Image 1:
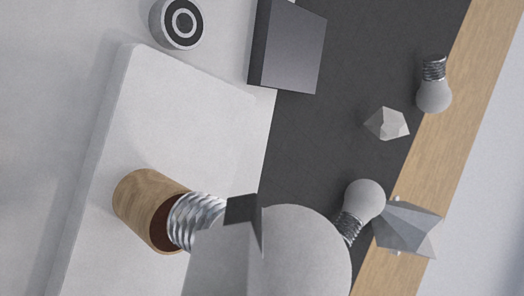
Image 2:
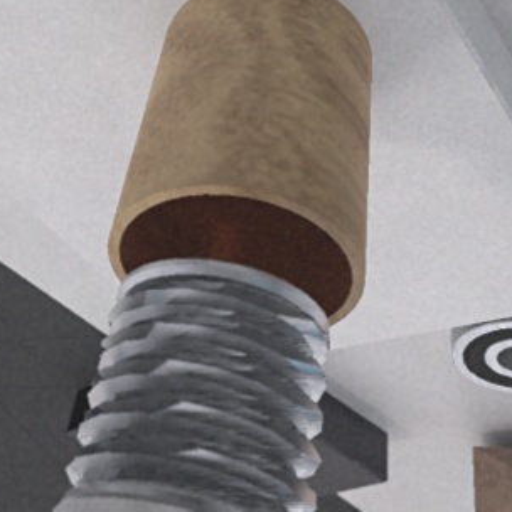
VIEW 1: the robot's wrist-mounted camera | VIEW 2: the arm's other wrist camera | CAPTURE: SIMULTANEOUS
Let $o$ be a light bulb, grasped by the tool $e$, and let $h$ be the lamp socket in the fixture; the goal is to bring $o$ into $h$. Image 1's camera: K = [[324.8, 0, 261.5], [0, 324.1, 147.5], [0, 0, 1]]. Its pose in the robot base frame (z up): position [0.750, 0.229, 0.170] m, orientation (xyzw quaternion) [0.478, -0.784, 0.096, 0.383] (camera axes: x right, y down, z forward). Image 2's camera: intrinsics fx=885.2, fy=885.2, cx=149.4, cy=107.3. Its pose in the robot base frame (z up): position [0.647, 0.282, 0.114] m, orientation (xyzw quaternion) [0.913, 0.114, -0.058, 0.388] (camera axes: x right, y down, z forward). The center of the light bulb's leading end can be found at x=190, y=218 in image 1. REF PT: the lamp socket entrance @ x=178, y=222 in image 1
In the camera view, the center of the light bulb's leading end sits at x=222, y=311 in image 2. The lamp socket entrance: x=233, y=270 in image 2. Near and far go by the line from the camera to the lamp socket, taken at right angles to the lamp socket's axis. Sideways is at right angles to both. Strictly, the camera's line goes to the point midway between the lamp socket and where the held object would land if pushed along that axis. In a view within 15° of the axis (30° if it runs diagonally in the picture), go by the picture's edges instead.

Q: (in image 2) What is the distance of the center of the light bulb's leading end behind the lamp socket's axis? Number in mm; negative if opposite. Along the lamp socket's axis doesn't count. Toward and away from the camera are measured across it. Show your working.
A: Image 2: leading end at x=222, y=311, lamp socket at x=233, y=270
Image 1: leading end at x=190, y=218, lamp socket at x=178, y=222
Let g be the gap along the axis, d the offset away from image 2's camera, and s the offset to the right in image 2
s ≈ -0.5 mm
In image 2 it looks 4.9 mm out along the axis: 0.82 g + 0.57 d = 4.9
In image 1 it looks -4.4 mm across the axis (down is positive): -0.98 d - 0.2 s = -4.4
Solving: g = 2.8 mm, d = 4.6 mm
Final answer: +4.6
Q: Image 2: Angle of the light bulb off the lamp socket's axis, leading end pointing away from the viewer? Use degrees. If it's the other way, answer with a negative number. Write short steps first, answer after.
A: Leading end at x=222, y=311
20 mm back along its center line: x=190, y=484
If it were straight, that would be at x=195, y=479
The difference has a component of 7.1 px away from the viewer
At about 3.94 px/mm, that's 7.1 / 3.94 = 1.8 mm
Its rear end leans asin(1.8 / 20) = 5° that way, so its leading end points toward the viewer
Final answer: -5
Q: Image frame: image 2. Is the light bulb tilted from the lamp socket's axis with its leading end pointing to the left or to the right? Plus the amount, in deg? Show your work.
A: Leading end at x=222, y=311
20 mm back along its center line: x=190, y=484
If it were straight, that would be at x=195, y=479
The difference has a component of 4.1 px to the left
At about 9.82 px/mm, that's 4.1 / 9.82 = 0.4 mm
Its rear end leans asin(0.4 / 20) = 1° that way, so its leading end points to the right
Final answer: right, 1°
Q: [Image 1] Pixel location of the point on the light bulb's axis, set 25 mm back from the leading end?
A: x=229, y=237
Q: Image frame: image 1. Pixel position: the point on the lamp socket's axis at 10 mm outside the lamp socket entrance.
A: x=190, y=231
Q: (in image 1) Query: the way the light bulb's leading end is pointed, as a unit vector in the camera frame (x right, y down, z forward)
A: [-0.75, -0.17, 0.63]
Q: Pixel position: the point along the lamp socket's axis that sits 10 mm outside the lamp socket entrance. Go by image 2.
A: x=221, y=346
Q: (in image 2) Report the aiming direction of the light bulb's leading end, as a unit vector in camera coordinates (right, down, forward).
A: [0.22, -0.75, 0.62]
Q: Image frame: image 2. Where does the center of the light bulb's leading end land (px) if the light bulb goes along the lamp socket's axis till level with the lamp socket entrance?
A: x=225, y=291
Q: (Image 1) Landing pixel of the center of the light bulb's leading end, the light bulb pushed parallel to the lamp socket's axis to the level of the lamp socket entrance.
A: x=186, y=215
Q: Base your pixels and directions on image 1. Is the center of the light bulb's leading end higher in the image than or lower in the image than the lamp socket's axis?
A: higher
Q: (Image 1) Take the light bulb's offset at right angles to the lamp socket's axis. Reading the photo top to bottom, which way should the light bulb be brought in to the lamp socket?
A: Toward the bottom
